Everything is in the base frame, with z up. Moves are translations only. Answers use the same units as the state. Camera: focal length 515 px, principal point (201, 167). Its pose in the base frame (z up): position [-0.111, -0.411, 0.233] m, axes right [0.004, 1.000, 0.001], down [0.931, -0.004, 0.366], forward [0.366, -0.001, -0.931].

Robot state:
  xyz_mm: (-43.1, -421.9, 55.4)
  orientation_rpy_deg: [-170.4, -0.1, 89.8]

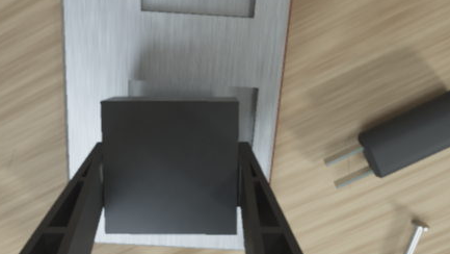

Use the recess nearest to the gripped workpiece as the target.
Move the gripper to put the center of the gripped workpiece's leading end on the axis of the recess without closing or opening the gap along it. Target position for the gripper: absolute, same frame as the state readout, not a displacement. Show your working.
Now at (-43.1, -421.9, 55.4)
Move by (2.7, 5.3, 0.0)
x: -43.1 + 2.7 = -40.4
y: -421.9 + 5.3 = -416.6
z: 55.4 + 0.0 = 55.4
=> (-40.4, -416.6, 55.4)
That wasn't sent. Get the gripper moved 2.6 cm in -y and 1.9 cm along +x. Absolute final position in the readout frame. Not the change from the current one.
(-24.1, -447.9, 55.4)
